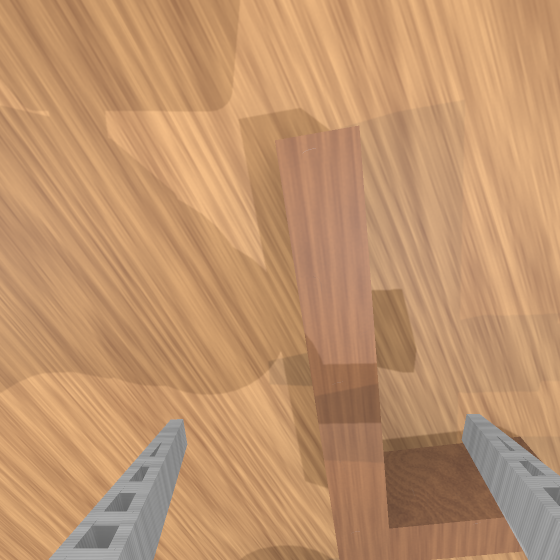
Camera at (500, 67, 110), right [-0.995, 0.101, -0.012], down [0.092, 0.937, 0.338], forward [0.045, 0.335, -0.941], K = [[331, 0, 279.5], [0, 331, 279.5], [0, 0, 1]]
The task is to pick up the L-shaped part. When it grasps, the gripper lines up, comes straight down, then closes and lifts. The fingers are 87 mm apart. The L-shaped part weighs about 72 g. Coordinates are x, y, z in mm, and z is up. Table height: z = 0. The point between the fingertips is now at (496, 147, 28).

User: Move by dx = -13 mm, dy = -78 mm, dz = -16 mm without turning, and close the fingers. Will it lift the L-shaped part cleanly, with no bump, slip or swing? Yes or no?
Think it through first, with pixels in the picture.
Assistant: Open fingertips: (192, 168) and (507, 157)
Their height above the table: 12 mm
Way in: clear.
The fingers overlap it by 19 mm from their tips.
Width at the pads: 19 mm
Once gripped, the pads press on it head-on.
Weight: about 72 g
Center of mass: (380, 413), 87 mm horizontally from the middle of where it's gripped
The pads can hold that.
Answer: Yes

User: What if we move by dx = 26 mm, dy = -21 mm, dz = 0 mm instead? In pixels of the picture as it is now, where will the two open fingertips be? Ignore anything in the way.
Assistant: (85, 383) and (379, 377)

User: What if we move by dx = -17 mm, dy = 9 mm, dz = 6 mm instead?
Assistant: (240, 465) and (528, 461)
